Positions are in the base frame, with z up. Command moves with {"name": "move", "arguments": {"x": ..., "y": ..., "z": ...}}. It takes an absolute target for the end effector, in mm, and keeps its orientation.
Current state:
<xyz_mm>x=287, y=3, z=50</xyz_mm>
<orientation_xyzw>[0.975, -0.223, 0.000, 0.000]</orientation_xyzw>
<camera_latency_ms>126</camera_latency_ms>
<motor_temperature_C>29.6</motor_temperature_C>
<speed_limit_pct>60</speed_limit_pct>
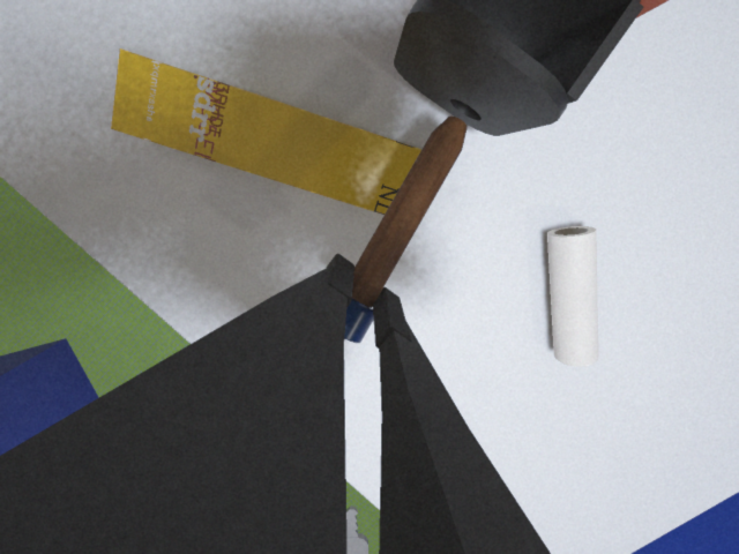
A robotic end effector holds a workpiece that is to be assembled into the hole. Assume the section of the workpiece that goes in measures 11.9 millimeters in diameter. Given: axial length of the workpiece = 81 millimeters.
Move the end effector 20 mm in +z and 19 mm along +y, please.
{"name": "move", "arguments": {"x": 287, "y": 22, "z": 70}}
